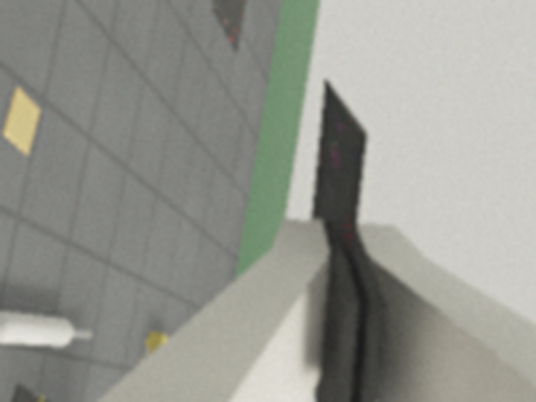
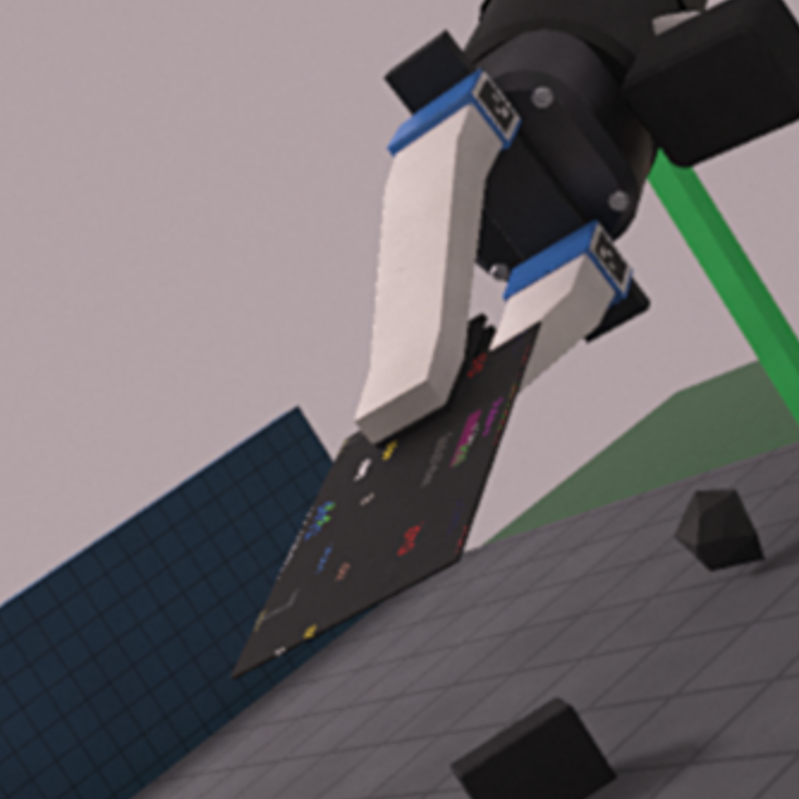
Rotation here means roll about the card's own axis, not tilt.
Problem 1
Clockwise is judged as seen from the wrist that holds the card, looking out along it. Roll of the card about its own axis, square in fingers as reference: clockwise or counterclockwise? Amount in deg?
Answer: 1.5° clockwise
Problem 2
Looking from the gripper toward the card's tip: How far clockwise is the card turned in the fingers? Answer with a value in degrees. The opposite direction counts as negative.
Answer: 1.5
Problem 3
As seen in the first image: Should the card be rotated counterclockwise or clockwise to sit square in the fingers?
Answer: Counterclockwise
